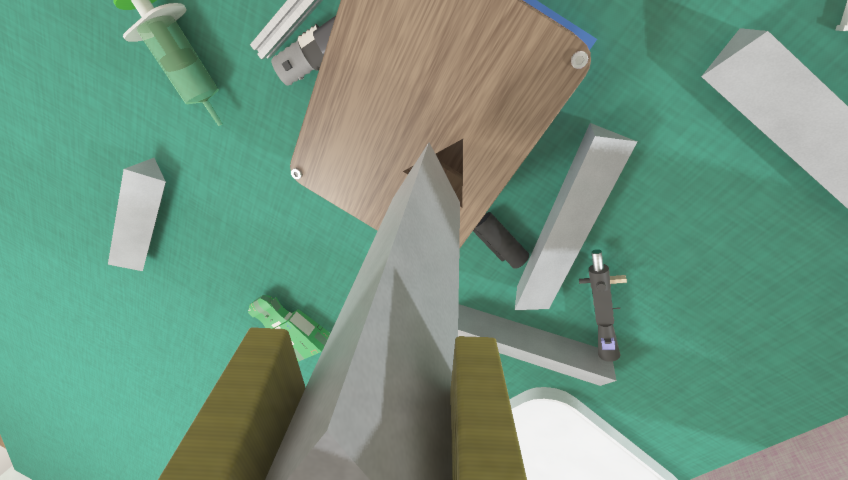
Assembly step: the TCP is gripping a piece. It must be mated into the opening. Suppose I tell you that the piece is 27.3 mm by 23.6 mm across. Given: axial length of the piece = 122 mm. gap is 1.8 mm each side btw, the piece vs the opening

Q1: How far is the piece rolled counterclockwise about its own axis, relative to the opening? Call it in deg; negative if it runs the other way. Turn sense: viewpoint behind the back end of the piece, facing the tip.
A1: 26
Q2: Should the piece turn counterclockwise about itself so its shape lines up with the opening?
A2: no
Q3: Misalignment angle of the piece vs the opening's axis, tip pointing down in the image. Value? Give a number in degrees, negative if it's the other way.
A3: 4
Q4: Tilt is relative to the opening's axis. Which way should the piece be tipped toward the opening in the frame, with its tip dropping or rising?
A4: rising
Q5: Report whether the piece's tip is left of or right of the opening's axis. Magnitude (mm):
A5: right, 0.3 mm
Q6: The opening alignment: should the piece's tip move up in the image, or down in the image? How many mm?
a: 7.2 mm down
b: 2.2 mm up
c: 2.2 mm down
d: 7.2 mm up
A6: a
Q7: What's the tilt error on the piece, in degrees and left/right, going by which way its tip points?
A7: 10° left
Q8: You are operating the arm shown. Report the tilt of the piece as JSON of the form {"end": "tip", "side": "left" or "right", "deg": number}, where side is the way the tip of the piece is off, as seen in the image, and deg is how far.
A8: {"end": "tip", "side": "left", "deg": 10}
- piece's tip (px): [427, 181]
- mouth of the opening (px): [442, 173]
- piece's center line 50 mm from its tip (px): [412, 237]
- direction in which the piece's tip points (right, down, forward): [0.09, -0.45, 0.89]
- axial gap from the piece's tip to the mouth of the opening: 28.2 mm
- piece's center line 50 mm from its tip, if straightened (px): [382, 246]
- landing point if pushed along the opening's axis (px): [443, 158]
